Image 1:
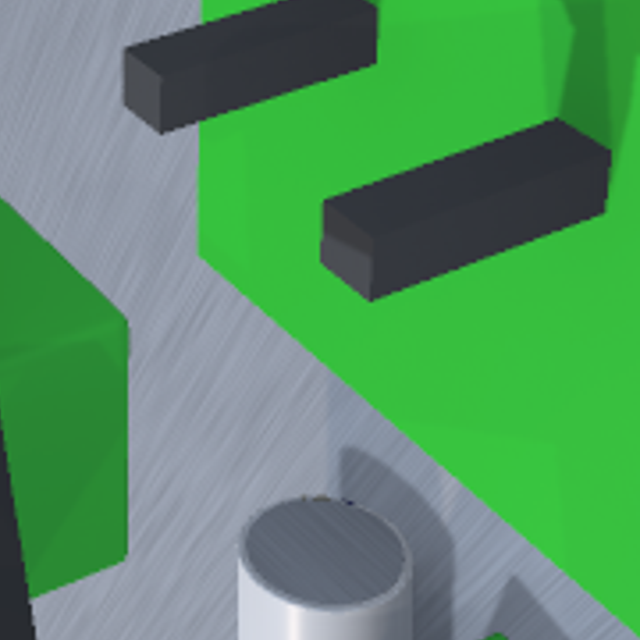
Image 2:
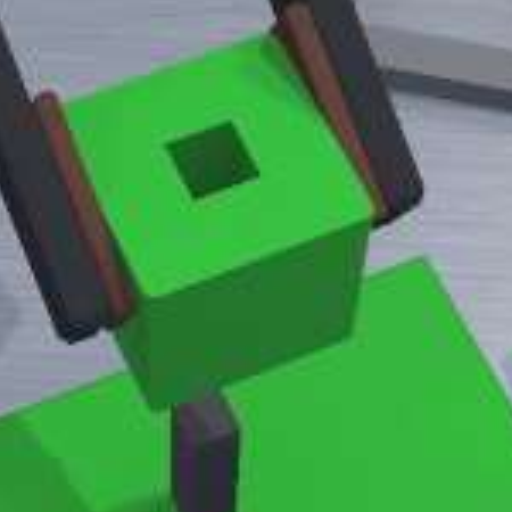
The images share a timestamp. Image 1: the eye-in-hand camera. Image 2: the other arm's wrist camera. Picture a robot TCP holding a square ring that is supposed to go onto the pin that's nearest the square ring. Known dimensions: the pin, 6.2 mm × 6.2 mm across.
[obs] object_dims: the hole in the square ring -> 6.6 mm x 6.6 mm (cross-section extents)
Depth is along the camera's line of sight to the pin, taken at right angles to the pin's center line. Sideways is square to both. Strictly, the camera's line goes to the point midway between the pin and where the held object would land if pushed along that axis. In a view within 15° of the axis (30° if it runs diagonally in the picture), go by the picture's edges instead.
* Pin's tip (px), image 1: [345, 250]
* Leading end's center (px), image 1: [48, 359]
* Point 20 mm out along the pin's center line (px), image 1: [136, 327]
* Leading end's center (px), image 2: [209, 287]
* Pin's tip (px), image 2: [205, 416]
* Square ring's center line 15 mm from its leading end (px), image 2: [211, 202]
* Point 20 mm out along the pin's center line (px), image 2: [208, 327]
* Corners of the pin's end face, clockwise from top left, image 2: [170, 404], [219, 385], [241, 428], [192, 448]
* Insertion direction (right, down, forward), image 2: [-0.01, 0.41, 0.91]
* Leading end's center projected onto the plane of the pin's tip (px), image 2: [205, 416]
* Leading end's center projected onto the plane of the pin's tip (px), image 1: [345, 250]

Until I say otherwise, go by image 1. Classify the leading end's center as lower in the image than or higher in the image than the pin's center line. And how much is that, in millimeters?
0.0 mm

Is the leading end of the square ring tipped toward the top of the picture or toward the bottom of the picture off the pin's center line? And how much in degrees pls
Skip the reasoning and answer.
0°

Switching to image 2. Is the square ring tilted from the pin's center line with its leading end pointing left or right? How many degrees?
0°
